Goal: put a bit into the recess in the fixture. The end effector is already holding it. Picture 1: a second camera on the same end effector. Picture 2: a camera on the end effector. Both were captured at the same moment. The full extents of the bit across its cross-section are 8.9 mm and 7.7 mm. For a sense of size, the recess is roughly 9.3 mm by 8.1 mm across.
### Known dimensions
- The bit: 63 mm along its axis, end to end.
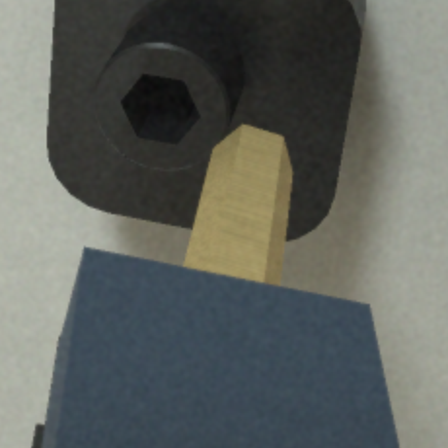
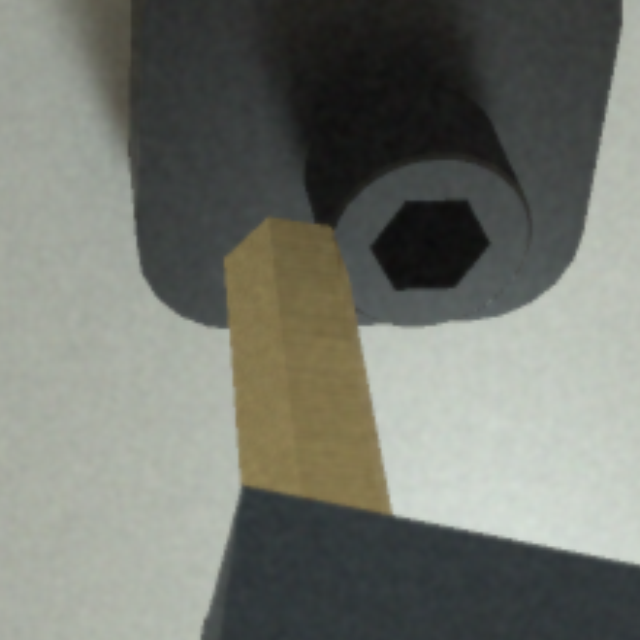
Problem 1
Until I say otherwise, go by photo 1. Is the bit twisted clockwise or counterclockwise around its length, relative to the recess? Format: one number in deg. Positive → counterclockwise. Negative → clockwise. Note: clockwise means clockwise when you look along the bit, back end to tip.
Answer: -9.5

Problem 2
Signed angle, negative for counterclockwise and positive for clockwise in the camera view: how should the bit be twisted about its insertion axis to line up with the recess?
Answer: -9.5°
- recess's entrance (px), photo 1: x=160, y=109
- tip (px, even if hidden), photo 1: x=253, y=158
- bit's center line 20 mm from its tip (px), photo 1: x=233, y=266
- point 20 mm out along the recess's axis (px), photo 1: x=113, y=199
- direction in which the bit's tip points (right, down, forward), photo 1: [0.13, -0.36, 0.92]
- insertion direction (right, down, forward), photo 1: [0.19, -0.34, 0.92]
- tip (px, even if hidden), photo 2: x=286, y=263
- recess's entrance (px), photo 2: x=430, y=245
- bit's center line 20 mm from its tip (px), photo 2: x=311, y=453
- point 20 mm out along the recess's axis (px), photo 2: x=494, y=424
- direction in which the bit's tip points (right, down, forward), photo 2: [-0.14, -0.49, 0.86]
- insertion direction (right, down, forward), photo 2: [-0.20, -0.51, 0.84]
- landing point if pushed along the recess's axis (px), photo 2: x=279, y=230
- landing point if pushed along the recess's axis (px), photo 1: x=258, y=141
